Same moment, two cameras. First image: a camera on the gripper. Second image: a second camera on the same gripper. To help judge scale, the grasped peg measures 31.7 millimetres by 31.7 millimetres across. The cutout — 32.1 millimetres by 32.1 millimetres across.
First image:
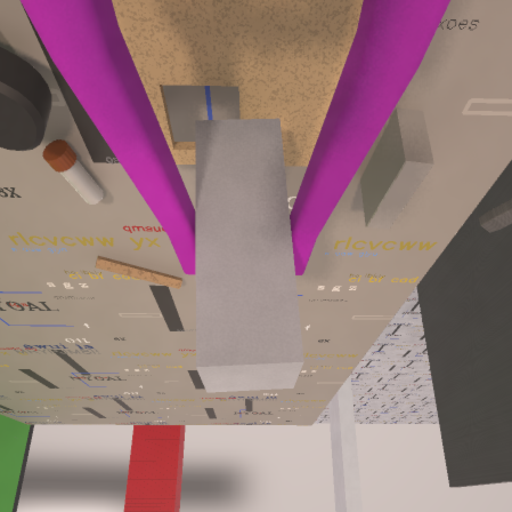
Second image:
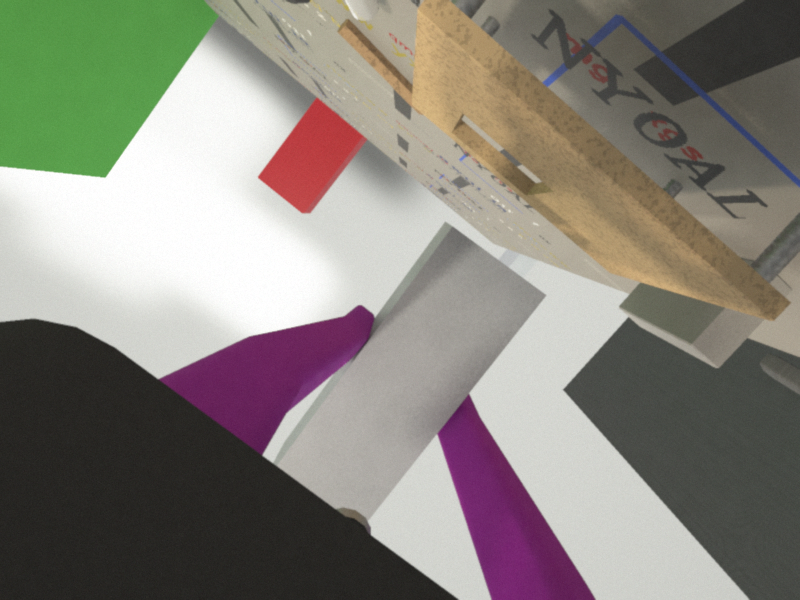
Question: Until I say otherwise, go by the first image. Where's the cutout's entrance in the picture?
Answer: (203, 120)

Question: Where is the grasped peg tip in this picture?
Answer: (239, 152)

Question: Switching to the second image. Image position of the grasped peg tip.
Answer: (491, 254)

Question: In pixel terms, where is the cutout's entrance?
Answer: (497, 159)

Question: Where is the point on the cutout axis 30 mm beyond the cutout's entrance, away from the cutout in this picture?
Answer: (433, 237)

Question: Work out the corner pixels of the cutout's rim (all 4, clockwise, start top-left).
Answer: (462, 113), (554, 191), (525, 195), (451, 132)

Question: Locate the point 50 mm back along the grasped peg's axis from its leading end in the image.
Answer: (393, 383)

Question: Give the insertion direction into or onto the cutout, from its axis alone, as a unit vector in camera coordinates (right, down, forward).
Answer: [0.63, -0.77, -0.13]

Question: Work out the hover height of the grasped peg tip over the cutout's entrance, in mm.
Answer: 23.0 mm

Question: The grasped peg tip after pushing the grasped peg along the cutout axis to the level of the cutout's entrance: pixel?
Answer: (542, 193)

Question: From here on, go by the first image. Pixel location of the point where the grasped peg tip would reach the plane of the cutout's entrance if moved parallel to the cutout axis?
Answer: (240, 112)

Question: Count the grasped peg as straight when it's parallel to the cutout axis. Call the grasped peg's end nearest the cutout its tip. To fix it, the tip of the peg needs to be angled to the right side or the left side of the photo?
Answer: It needs to be angled to the right side.

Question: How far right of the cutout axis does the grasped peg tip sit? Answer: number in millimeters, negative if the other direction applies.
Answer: 15.6

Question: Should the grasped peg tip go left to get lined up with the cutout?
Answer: yes

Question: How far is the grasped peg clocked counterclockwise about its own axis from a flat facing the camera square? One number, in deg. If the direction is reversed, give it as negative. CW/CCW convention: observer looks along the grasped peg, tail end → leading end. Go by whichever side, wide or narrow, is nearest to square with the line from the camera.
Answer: -1

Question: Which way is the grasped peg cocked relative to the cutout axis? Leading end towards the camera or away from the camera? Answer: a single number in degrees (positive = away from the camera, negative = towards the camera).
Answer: -1

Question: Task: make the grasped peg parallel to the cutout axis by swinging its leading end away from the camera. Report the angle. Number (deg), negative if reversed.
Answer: 1

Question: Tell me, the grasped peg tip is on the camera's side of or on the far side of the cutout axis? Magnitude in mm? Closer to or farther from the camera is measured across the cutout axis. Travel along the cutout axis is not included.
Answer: camera's side, 6.0 mm

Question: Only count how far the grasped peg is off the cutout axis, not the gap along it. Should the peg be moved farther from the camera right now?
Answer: Yes

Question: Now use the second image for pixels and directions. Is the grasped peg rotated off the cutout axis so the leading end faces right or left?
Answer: left

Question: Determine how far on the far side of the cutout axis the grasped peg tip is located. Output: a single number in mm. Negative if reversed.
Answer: -2.2

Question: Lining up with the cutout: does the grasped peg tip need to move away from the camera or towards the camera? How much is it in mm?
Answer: away, 2.2 mm
